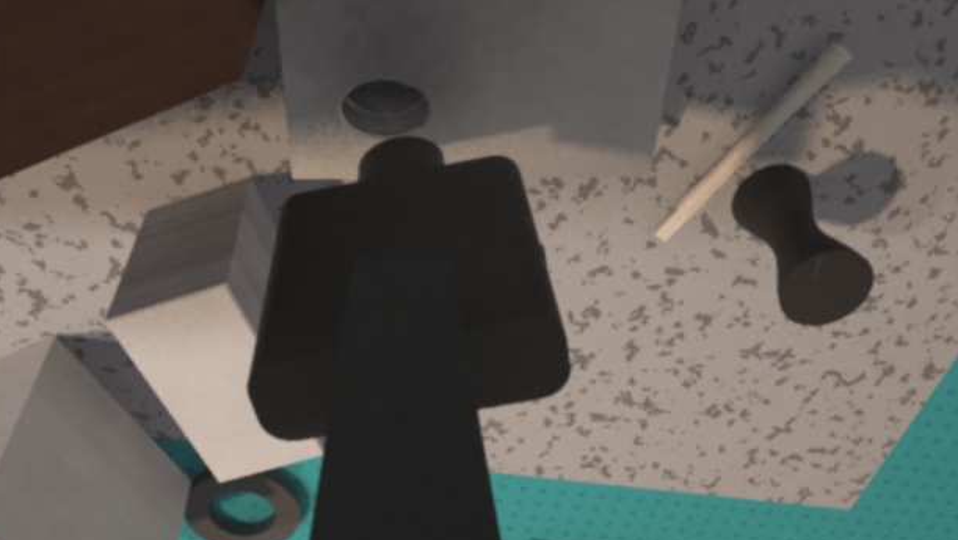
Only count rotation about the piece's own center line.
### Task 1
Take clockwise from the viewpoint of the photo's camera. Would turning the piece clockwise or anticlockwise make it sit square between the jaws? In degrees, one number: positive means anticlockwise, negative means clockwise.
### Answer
-11
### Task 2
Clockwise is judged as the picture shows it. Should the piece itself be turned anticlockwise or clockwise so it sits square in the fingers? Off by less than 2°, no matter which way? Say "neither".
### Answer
clockwise
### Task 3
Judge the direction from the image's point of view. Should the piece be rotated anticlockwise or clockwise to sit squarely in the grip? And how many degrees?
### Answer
11° clockwise
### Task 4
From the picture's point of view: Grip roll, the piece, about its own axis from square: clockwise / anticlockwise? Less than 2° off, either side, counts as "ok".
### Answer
anticlockwise
